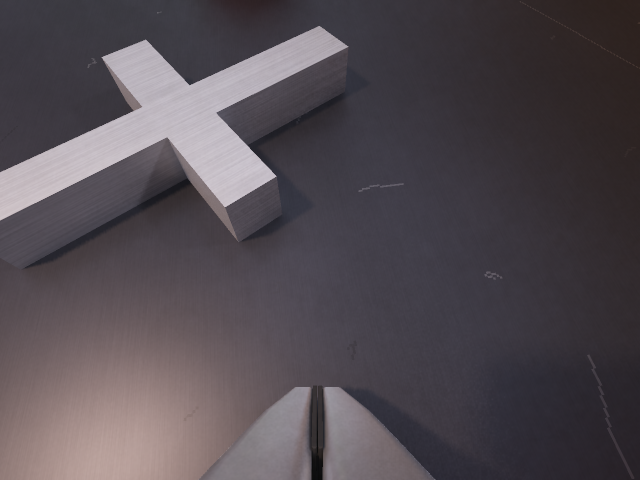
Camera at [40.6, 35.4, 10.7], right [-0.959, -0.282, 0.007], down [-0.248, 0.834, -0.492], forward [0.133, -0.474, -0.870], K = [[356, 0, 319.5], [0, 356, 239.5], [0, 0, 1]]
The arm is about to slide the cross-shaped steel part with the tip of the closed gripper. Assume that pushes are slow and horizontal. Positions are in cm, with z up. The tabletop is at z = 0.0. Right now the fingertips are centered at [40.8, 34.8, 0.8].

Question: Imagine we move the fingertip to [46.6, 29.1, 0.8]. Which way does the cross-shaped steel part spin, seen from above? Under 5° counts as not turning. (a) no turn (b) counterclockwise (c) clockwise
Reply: a
